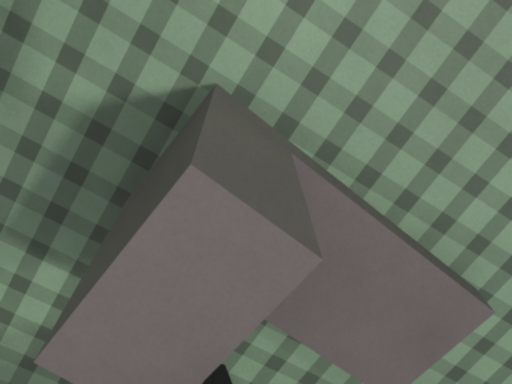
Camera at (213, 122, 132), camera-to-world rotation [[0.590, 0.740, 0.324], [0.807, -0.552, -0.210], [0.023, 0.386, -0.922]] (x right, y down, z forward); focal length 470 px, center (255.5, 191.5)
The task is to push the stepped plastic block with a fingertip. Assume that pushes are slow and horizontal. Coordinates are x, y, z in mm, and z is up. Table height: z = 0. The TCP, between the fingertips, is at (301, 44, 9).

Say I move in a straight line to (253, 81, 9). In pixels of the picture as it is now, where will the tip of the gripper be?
(212, 206)

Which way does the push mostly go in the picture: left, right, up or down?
up

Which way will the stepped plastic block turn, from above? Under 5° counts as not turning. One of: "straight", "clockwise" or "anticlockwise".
clockwise

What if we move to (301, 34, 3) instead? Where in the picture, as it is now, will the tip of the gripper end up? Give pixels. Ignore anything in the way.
(192, 371)

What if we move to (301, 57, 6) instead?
(246, 345)
